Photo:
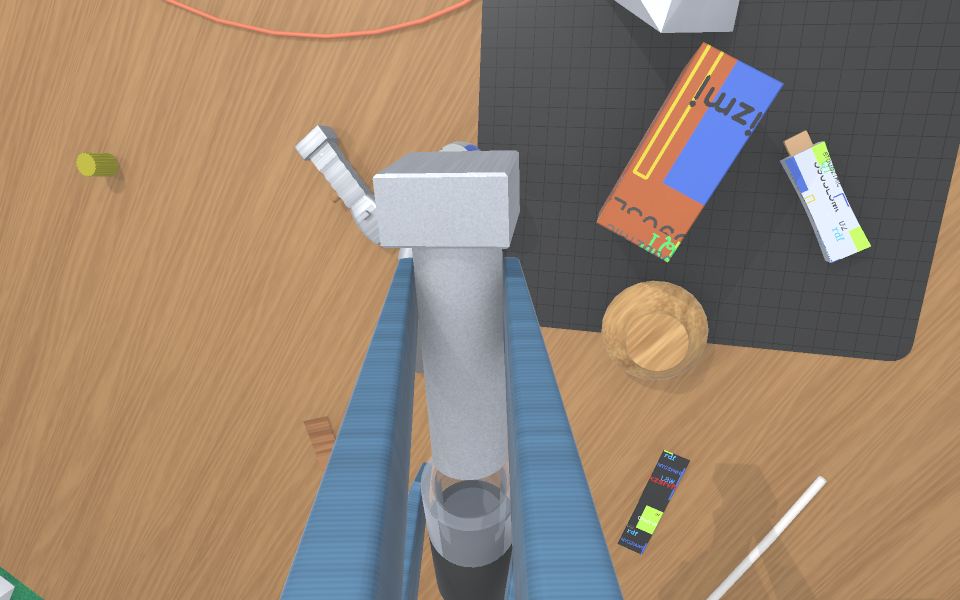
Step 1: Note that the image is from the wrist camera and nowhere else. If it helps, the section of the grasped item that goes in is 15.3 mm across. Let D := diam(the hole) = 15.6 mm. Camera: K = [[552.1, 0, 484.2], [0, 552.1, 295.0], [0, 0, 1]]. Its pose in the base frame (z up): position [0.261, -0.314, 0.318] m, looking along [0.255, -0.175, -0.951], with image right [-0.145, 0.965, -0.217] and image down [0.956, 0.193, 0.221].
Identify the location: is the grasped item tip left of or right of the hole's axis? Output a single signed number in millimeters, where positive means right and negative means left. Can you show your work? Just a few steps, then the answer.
Tip at (470, 453), hole at (470, 480)
Gap along the axis ≈ 9.4 mm
Pushed straight in, it lands at (470, 476)
Its miss has a component of 0.5 px right
Scale that way ≈ 4.69 px/mm
Offset = 0.5 / 4.69 = 0.1 mm
Answer: +0.1
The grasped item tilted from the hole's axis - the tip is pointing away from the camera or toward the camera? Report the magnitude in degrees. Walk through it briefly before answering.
If it were straight, the grasped item would be seen about 30° from end-on
It's seen about 50° from end-on
Its back end leans 50 - 30 = 20° away from the camera, so its tip points toward the camera
Answer: toward, 20°
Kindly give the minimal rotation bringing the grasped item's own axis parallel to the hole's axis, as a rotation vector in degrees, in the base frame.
[-4, 19, -6]
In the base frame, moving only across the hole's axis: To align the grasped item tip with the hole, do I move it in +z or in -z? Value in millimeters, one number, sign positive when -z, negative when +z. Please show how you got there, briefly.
Move right ≈ -0.1 mm, along [-0.17, 0.95, -0.26]
Move away from the camera ≈ -0.9 mm, along [-0.47, -0.31, -0.83]
z: -0.1 × -0.26 + -0.9 × -0.83 = 0.8 mm
Answer: -0.8
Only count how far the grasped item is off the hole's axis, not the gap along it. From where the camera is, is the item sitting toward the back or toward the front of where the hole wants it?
back
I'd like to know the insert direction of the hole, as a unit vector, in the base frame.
[0.87, 0.02, -0.50]
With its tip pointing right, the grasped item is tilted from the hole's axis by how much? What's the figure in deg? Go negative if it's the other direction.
+1
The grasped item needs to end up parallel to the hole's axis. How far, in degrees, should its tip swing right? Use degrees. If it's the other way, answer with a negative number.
-1
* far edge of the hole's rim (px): (469, 447)
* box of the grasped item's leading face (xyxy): [432, 429, 507, 480]
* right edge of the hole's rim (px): (506, 478)
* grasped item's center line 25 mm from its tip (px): (463, 344)
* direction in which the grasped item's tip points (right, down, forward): [0.04, 0.91, 0.40]
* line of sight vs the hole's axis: 28°
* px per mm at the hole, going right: 4.7
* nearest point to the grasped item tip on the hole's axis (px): (469, 457)
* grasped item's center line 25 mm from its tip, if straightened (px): (466, 376)
